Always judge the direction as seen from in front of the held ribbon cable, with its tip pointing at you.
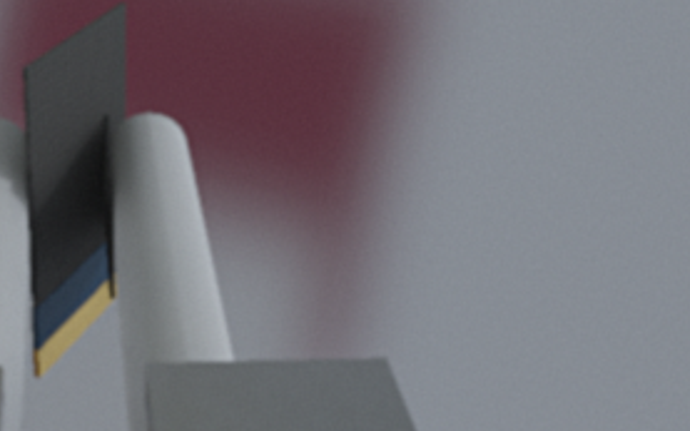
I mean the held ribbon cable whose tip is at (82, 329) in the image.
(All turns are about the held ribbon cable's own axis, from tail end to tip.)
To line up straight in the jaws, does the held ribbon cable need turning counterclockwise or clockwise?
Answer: clockwise
